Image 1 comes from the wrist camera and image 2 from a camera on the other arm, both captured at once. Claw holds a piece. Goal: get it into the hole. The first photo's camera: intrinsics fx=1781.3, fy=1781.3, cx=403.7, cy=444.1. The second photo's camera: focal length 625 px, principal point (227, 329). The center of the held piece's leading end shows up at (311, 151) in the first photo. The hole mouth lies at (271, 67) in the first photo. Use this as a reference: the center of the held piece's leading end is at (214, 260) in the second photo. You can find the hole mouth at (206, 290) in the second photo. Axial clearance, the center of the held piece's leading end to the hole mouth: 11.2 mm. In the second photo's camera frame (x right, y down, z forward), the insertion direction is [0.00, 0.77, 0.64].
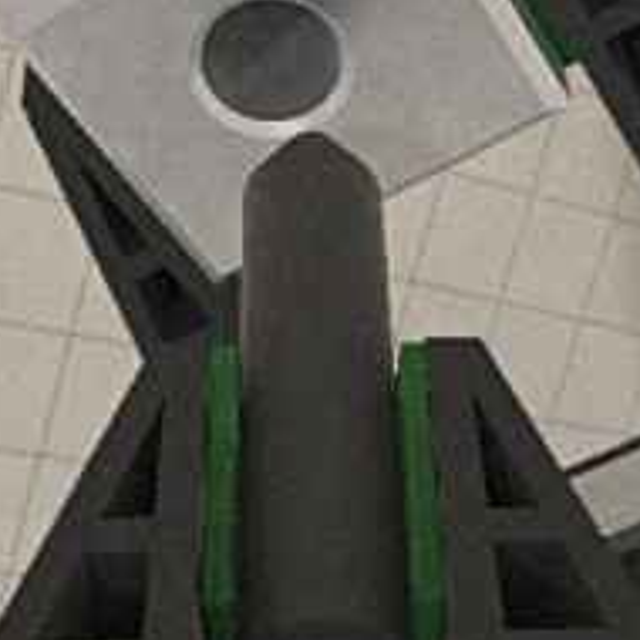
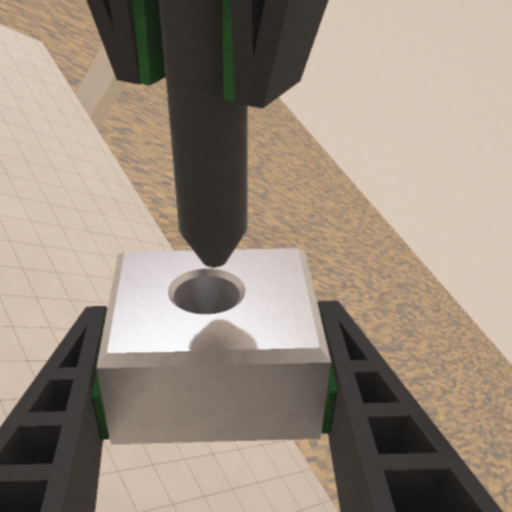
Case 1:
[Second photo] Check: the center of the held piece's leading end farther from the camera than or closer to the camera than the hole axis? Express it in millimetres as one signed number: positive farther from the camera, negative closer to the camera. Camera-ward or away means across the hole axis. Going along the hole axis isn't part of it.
-4.7
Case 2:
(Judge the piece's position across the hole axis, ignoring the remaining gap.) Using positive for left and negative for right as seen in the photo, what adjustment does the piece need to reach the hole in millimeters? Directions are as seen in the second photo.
+1.9 mm
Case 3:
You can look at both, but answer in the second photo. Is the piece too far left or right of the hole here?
right
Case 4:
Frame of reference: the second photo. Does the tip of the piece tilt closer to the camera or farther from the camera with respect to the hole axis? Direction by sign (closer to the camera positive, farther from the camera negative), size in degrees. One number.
-2
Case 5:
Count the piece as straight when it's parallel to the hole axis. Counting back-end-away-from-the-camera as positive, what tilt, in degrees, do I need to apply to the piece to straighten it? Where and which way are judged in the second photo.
2 degrees
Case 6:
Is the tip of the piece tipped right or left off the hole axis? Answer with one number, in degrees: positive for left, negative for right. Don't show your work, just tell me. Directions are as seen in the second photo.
-1
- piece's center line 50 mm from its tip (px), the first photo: (321, 515)
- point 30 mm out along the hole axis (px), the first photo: (270, 239)
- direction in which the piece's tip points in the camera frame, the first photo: [-0.05, -0.72, 0.69]
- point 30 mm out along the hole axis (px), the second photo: (202, 166)
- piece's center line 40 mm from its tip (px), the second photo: (206, 63)
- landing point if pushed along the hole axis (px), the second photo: (215, 302)
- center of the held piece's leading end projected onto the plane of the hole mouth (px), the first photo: (309, 91)
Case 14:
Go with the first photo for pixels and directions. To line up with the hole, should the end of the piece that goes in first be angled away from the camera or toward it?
away
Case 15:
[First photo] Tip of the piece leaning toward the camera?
Yes
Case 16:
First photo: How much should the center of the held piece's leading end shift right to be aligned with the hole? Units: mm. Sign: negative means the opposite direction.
-4.1
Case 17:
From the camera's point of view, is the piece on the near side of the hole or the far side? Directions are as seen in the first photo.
The far side.
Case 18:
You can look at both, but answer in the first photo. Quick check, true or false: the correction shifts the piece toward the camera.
True
